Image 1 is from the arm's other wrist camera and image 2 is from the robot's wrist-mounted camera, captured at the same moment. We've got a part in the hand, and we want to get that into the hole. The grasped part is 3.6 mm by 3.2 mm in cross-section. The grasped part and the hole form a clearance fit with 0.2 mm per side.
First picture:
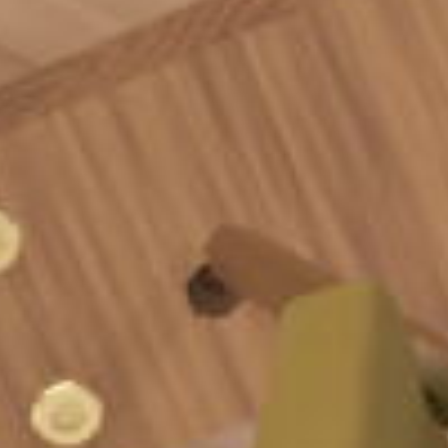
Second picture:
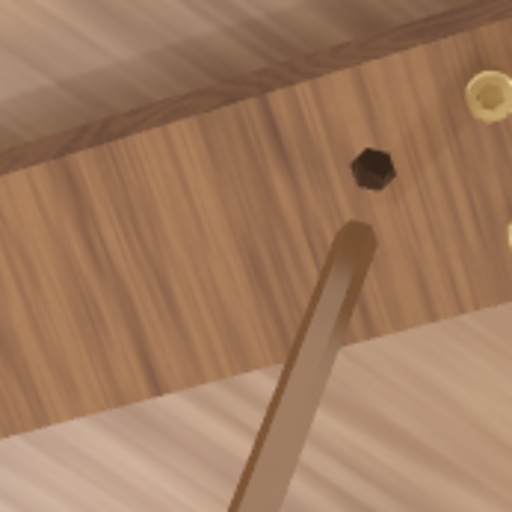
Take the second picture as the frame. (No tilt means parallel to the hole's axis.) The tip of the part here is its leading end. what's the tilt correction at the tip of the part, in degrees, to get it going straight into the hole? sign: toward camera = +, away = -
-14°
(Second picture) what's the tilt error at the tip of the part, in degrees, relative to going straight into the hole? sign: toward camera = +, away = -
+14°
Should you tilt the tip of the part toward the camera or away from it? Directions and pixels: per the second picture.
away
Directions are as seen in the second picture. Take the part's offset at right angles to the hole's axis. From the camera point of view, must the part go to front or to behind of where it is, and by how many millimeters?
To front, 4.2 mm
